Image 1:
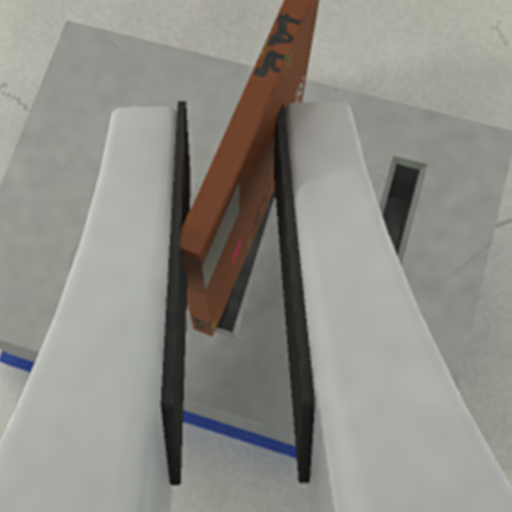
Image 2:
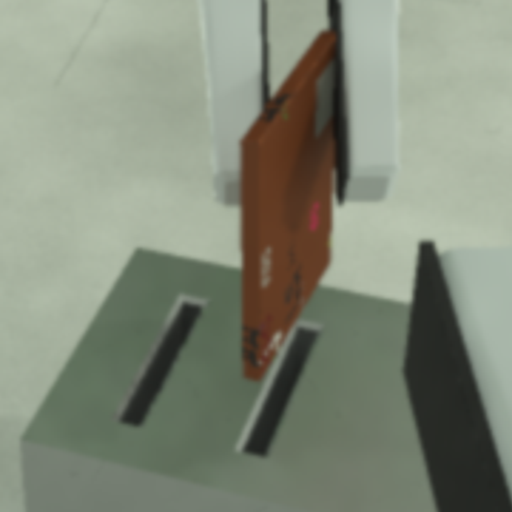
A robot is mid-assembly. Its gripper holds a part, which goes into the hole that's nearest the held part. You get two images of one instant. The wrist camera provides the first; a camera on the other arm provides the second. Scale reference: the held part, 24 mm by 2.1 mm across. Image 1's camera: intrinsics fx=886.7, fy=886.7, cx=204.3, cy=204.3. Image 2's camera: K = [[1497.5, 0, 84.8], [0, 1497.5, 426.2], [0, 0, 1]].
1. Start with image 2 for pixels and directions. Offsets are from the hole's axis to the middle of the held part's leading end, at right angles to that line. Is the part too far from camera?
Yes
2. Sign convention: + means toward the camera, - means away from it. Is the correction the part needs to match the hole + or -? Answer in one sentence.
The correction is +.
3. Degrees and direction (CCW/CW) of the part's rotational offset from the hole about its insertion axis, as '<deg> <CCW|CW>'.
5.1 CW
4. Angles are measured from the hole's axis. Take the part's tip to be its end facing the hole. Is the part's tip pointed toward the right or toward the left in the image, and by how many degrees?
Toward the right, 3.1°
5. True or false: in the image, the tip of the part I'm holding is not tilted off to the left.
True
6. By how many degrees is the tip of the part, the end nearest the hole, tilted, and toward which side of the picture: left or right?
3.1° to the right
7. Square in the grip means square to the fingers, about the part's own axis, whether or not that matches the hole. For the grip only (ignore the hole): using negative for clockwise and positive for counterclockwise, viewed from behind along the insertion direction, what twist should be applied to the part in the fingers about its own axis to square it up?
23.6°
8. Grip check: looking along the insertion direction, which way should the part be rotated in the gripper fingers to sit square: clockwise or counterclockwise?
Counterclockwise
